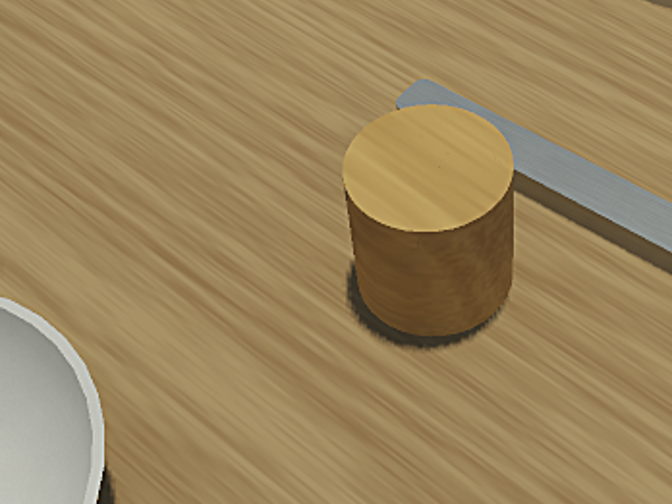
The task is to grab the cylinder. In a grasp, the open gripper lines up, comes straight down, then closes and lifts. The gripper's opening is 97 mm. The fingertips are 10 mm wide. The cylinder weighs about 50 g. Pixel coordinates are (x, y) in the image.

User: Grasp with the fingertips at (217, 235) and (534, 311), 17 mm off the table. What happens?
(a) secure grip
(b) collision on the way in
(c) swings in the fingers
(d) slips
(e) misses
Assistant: d
